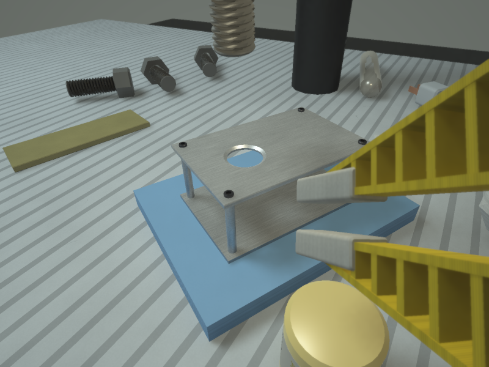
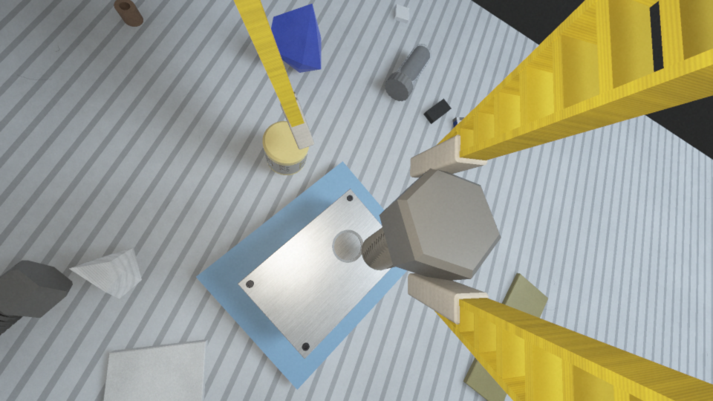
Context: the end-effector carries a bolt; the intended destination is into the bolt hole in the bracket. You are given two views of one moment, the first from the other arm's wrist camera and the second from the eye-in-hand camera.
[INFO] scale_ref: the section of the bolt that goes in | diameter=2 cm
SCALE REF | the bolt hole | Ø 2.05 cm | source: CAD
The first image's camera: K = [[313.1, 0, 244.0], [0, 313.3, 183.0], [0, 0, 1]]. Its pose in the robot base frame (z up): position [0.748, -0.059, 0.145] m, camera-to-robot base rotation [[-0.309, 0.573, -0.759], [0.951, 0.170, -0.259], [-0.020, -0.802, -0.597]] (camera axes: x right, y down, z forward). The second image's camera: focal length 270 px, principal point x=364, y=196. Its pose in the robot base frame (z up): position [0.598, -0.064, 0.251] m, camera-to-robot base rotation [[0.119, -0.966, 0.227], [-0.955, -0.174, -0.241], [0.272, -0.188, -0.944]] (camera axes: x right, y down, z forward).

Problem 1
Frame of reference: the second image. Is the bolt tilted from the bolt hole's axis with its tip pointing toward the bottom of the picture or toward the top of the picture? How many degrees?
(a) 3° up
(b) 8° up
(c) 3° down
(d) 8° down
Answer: d

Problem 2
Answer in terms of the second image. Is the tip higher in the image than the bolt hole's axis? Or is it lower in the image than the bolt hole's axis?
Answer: lower

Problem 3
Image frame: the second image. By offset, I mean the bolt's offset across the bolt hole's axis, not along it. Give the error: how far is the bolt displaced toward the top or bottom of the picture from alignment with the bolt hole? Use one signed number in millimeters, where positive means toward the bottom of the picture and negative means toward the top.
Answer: +4.0 mm
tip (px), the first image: x=234, y=49
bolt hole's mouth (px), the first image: x=244, y=155
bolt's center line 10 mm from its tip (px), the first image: x=233, y=26
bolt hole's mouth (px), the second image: x=348, y=246
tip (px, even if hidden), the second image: x=378, y=252
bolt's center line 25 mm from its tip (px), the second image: x=395, y=244
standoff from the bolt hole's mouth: 55.0 mm
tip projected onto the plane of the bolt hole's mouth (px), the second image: x=354, y=251
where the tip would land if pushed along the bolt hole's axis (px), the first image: x=238, y=151

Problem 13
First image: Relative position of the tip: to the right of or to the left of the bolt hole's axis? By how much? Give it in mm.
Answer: 3.7 mm left

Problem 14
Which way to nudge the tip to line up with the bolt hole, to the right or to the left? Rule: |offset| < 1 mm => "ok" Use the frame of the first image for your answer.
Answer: right
